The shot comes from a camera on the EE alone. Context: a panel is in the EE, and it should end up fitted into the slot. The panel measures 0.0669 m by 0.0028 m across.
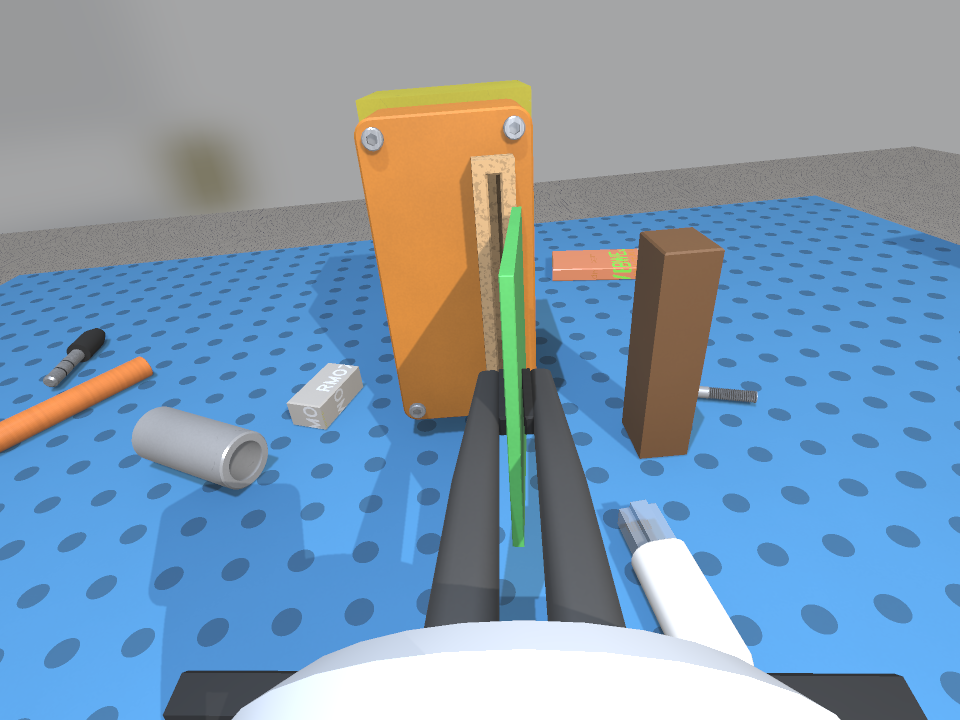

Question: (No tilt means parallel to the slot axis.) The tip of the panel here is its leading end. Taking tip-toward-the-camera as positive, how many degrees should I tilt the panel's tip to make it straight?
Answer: 5 degrees

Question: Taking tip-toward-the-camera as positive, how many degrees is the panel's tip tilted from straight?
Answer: -5 degrees

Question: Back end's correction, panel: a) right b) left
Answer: a

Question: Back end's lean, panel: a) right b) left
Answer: b

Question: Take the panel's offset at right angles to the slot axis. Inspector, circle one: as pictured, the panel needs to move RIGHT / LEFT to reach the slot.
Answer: Left

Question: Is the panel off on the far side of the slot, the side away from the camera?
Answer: Yes

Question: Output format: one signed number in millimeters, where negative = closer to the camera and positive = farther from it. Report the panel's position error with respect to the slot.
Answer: 8.6

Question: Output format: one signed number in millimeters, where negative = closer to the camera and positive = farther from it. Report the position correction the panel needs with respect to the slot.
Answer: -8.6
